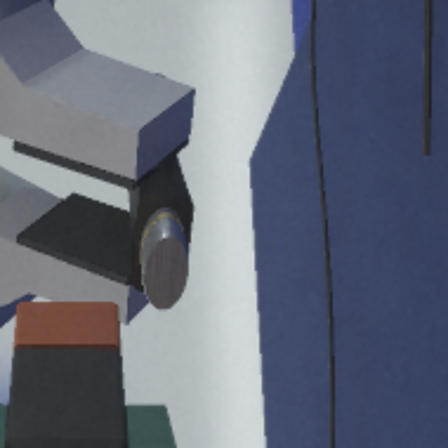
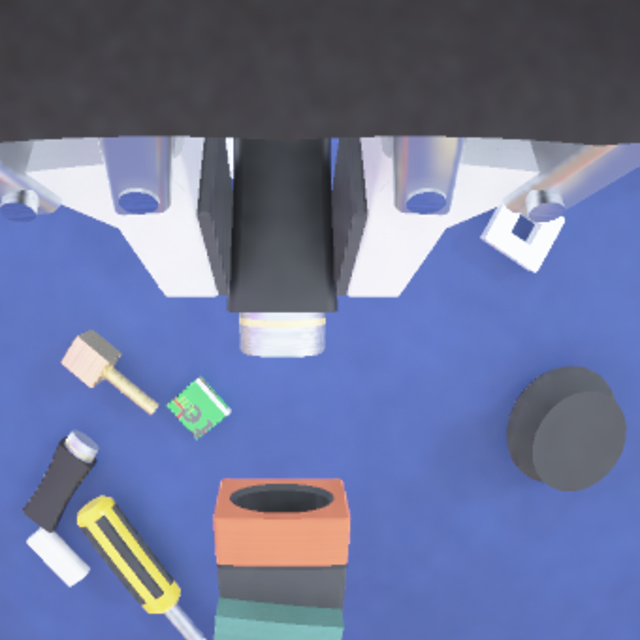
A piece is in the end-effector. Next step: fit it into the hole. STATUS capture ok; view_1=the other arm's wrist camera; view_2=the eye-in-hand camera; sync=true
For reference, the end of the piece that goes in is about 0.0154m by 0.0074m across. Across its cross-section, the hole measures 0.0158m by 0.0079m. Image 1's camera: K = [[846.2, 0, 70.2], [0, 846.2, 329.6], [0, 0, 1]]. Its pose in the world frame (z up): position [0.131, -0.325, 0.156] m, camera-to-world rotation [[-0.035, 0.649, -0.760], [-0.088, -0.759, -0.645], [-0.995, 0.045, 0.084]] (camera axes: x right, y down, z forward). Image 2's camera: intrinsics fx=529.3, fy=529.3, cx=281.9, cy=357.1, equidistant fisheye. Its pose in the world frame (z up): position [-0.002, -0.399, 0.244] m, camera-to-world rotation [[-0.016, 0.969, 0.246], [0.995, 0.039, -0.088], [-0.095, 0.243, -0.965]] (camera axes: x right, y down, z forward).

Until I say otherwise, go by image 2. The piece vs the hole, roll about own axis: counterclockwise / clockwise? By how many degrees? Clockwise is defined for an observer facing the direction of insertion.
0°

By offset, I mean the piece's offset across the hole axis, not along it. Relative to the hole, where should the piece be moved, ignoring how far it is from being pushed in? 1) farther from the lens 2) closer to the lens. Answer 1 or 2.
2

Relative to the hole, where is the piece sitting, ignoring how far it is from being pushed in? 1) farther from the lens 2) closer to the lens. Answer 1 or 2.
1

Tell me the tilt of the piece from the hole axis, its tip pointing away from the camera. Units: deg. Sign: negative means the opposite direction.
0
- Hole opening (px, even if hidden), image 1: (67, 360)
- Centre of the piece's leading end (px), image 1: (166, 274)
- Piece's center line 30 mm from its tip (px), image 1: (152, 181)
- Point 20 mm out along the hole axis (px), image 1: (67, 277)
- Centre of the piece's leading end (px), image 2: (282, 351)
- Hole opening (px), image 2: (281, 497)
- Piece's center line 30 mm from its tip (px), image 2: (282, 182)
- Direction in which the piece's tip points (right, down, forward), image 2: [0.00, 0.96, 0.28]
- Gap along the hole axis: 20.9 mm
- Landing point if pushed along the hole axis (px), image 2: (282, 455)
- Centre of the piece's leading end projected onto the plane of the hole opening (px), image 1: (178, 360)
